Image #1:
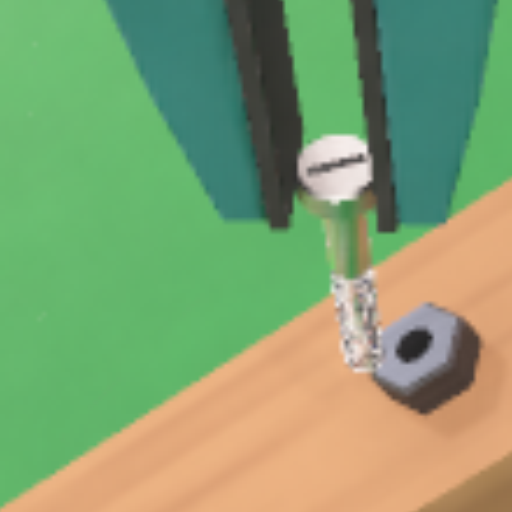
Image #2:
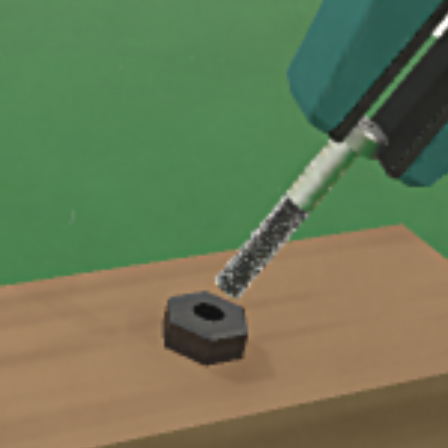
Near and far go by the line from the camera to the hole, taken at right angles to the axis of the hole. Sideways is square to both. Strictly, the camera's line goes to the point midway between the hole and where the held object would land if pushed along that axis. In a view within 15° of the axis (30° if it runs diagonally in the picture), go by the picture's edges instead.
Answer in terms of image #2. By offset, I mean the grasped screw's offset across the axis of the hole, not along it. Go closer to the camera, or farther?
Farther.

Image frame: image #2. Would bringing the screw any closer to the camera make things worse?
Yes

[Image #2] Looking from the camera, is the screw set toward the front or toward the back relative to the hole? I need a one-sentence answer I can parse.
It is set toward the front.

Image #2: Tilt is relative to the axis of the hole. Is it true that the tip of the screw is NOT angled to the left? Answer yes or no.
no

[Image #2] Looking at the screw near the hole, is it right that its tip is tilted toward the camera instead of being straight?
Yes

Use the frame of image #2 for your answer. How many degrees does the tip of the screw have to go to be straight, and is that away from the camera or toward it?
10°, away from the camera

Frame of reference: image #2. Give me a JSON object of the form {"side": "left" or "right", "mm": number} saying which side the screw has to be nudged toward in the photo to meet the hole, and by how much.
{"side": "left", "mm": 1}
